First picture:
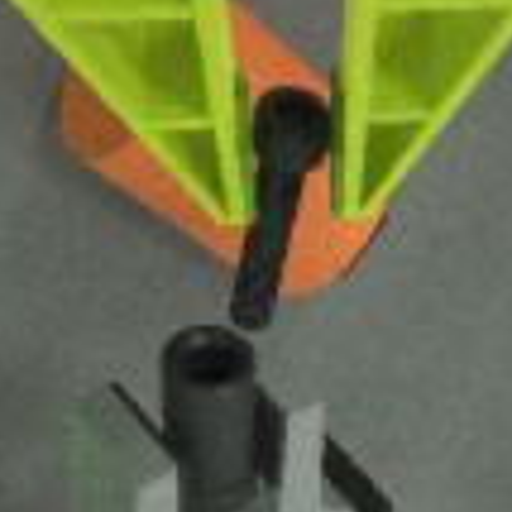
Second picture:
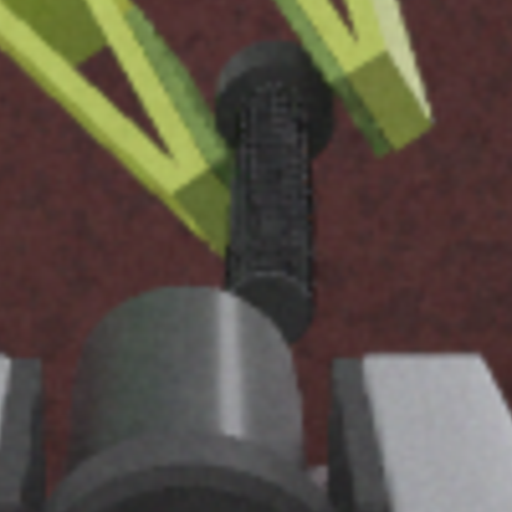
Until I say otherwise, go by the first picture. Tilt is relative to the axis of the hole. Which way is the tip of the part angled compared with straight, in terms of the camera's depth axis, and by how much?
Away from the camera, 4°
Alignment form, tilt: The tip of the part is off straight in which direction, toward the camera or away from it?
The tip is off straight by 4° away from the camera.
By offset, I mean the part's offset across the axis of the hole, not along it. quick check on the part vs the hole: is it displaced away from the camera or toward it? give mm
away from the camera, 1 mm
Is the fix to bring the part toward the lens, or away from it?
Toward the lens, 1 mm.
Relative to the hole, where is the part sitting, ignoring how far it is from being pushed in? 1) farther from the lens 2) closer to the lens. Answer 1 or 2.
1
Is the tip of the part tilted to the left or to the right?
The tip is tilted to the left.
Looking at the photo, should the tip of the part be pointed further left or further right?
It should be pointed further right.
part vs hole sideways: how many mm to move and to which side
5 mm, left
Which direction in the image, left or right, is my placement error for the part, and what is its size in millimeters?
Right, 5 mm
